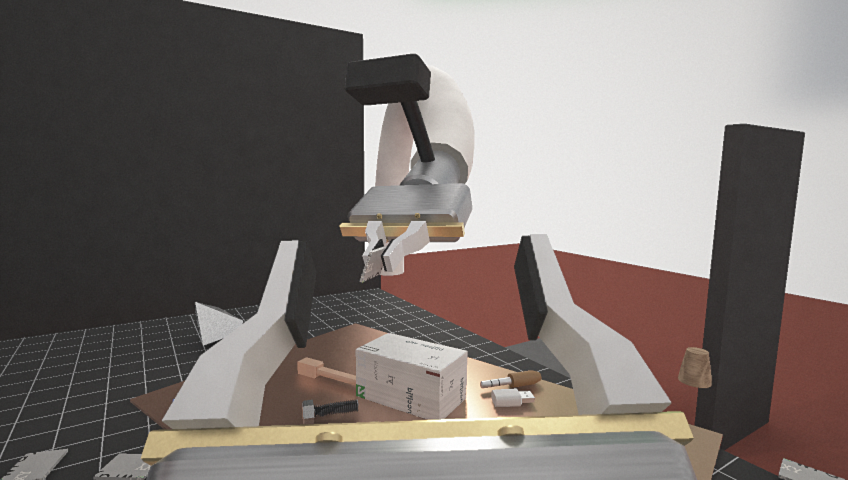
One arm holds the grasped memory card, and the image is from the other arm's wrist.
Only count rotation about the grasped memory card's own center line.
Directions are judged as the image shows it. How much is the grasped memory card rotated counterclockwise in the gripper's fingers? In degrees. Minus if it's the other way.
-23
